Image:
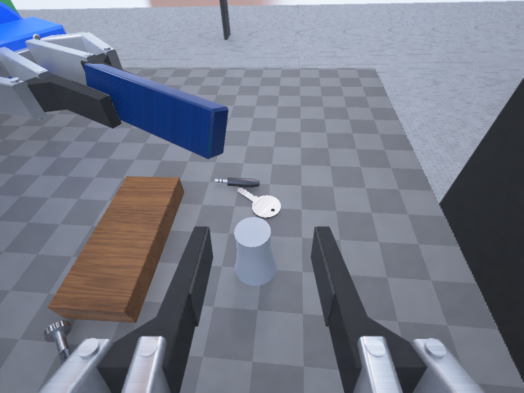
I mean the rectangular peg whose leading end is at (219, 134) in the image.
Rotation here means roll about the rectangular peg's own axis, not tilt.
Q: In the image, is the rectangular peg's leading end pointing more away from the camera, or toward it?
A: Toward

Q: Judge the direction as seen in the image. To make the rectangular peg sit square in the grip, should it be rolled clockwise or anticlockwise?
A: Anticlockwise

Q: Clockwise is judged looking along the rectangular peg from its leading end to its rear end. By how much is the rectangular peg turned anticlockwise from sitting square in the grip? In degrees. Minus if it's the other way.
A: -19

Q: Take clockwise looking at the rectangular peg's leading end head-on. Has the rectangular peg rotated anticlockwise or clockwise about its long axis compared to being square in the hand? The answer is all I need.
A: Clockwise

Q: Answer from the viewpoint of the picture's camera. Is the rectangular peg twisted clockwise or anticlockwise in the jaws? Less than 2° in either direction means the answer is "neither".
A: Clockwise
